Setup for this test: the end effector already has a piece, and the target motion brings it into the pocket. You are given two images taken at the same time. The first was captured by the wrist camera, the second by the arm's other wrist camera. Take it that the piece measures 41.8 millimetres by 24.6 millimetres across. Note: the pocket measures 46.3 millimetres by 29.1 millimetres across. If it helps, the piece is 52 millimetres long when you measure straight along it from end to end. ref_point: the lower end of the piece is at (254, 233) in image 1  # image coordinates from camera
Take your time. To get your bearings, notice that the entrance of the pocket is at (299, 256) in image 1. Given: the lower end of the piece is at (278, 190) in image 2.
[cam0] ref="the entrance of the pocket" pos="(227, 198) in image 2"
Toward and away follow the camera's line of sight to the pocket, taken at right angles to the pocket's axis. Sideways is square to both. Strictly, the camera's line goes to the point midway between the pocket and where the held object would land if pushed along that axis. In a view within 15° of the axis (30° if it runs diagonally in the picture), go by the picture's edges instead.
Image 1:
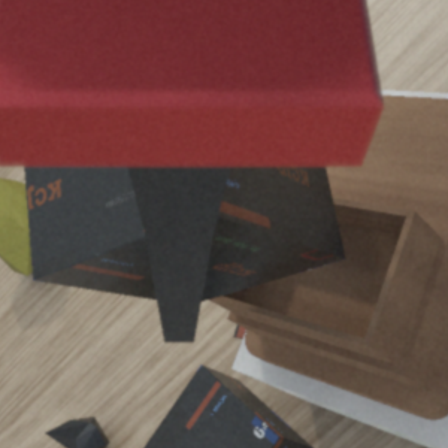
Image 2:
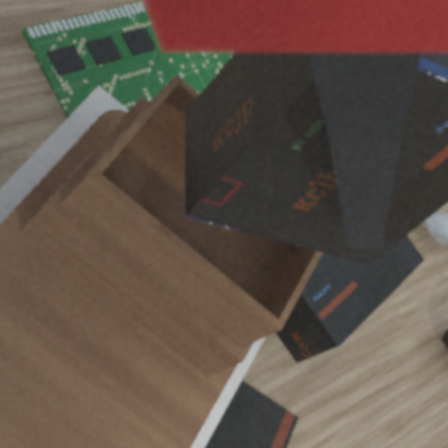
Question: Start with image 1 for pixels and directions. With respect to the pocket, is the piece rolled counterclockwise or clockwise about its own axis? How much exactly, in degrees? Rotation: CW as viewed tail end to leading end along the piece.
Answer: 28° counterclockwise

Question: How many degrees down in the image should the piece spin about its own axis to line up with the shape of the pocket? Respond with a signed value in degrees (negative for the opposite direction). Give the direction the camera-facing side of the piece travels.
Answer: 28

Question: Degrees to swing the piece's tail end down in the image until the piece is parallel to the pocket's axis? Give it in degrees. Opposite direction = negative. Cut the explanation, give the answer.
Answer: -9

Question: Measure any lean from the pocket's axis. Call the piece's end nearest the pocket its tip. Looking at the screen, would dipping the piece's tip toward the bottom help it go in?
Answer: Yes

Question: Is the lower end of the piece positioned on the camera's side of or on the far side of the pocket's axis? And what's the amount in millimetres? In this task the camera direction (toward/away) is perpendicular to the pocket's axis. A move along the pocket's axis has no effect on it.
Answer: 4.7 mm to the far side

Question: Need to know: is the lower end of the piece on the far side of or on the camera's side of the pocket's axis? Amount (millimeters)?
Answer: 4.7 mm to the far side

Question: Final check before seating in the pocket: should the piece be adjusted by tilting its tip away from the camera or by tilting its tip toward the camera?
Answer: It should be adjusted by tilting its tip 7° toward the camera.

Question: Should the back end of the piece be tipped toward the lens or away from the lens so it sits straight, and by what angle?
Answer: Away from the lens, 7°

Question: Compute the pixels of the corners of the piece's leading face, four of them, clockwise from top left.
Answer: (176, 211), (324, 154), (346, 259), (190, 305)

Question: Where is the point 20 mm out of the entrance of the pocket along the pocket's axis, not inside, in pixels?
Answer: (256, 226)

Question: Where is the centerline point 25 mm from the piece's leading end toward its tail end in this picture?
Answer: (191, 213)

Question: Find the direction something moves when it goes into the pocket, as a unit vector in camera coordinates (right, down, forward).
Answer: [0.59, 0.37, 0.72]

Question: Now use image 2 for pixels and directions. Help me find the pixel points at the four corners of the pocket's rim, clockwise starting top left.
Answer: (178, 83), (334, 218), (278, 319), (101, 173)

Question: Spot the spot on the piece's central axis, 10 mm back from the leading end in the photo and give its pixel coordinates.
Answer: (305, 164)

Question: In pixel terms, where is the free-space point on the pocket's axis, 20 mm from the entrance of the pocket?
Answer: (276, 162)

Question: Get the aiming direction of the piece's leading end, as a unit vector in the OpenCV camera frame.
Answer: [-0.60, 0.57, 0.56]

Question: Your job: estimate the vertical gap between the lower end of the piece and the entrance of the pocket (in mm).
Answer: 13.3

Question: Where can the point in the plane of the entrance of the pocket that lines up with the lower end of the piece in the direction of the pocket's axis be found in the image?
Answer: (245, 213)

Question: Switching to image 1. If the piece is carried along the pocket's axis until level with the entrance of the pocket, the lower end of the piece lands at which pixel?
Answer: (282, 252)

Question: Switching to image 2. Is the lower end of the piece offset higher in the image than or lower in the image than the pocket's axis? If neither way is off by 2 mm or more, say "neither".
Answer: Lower
